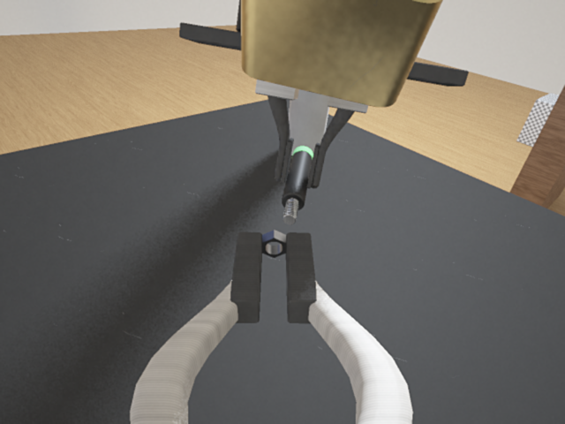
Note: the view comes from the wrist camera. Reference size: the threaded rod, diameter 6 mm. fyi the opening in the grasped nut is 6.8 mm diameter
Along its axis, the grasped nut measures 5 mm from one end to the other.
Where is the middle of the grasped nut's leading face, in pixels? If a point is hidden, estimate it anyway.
[274, 239]
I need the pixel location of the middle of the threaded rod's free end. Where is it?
[289, 220]
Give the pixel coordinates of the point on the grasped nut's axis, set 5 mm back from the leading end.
[274, 248]
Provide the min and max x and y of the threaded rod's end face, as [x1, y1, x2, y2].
[282, 215, 295, 225]
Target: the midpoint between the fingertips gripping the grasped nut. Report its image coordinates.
[274, 243]
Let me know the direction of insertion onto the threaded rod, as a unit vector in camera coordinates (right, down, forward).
[0.15, -0.64, 0.75]
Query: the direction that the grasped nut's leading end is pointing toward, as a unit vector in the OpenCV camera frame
[-0.01, -0.61, 0.79]
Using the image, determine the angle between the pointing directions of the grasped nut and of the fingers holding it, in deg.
0
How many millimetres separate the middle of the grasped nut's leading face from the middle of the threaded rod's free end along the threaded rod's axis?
14 mm
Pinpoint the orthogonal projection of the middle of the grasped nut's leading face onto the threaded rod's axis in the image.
[284, 242]
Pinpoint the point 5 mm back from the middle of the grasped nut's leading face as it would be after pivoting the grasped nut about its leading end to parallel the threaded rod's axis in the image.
[272, 248]
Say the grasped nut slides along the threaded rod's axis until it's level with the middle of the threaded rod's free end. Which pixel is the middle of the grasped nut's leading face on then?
[279, 217]
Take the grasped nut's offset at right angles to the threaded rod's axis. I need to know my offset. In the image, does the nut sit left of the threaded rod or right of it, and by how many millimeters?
Left of it, 4 mm
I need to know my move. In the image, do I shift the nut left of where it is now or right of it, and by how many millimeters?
Right of it, 4 mm
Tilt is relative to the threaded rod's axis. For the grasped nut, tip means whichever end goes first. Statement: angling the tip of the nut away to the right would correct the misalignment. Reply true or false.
true
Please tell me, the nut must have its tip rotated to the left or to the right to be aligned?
To the right.
